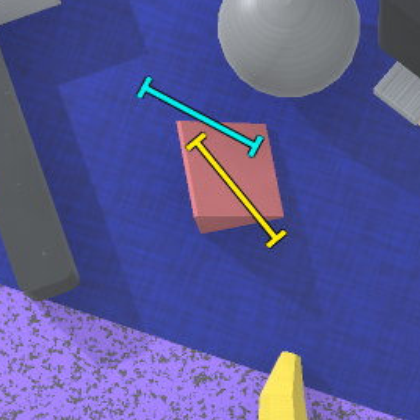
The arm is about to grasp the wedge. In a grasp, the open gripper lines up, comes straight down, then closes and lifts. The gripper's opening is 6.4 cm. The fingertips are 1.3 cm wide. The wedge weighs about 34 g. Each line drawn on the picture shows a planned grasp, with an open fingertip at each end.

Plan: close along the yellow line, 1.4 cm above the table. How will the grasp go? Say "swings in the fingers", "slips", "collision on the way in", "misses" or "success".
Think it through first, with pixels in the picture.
Open fingertips: (196, 141) and (276, 238)
Way in: a finger hits the wedge at (180, 136).
Answer: collision on the way in
